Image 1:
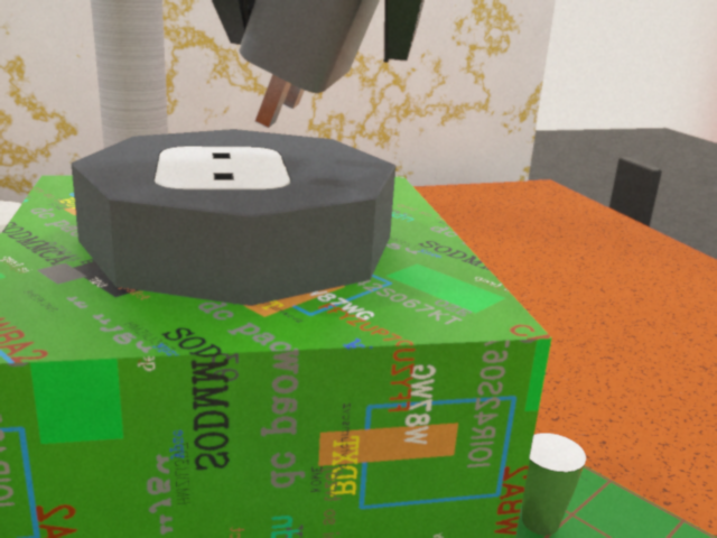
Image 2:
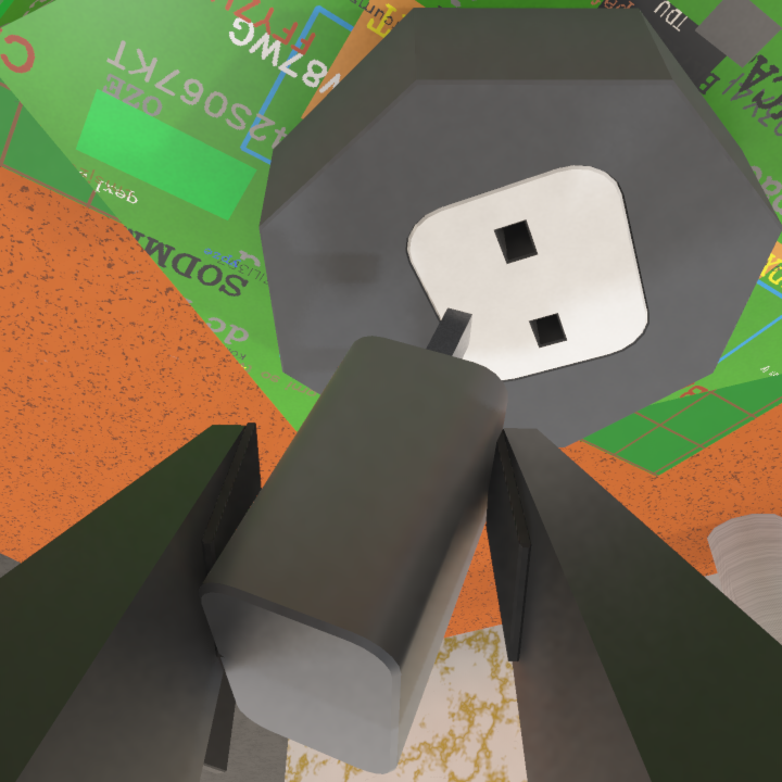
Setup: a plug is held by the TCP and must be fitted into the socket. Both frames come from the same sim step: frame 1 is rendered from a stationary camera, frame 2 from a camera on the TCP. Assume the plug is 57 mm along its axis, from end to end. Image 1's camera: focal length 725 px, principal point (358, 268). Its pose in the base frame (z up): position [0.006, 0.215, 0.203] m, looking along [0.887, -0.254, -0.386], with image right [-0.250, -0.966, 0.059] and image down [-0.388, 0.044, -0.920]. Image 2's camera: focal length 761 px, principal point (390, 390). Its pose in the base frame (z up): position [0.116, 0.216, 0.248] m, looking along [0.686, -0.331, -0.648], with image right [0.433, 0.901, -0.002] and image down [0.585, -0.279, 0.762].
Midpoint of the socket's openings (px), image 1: (222, 165)
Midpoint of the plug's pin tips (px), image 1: (277, 113)
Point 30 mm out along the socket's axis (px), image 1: (220, 54)
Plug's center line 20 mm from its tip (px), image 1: (304, 46)
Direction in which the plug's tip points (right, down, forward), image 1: [-0.40, 0.79, 0.46]
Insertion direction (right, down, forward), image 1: [-0.06, 0.92, 0.39]
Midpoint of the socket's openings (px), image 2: (533, 289)
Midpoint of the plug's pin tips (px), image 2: (454, 374)
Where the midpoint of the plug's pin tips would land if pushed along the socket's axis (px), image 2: (450, 312)
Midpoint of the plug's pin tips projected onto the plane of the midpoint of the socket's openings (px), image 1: (276, 166)

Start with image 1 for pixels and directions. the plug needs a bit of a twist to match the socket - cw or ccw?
ccw

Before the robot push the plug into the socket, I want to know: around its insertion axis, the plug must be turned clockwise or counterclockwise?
Counterclockwise

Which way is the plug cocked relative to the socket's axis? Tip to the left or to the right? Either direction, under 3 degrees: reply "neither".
Left

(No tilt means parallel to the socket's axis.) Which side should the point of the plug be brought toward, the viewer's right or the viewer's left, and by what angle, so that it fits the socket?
The viewer's right, 19°

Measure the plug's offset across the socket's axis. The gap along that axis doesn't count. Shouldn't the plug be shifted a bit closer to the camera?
Yes

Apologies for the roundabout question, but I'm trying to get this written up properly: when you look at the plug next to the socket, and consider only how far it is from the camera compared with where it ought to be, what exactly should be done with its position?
Move it closer to the camera

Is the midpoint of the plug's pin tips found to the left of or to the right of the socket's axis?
Right

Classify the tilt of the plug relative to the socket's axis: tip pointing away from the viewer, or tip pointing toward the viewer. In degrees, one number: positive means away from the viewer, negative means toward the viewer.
10

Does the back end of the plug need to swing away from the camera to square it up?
Yes
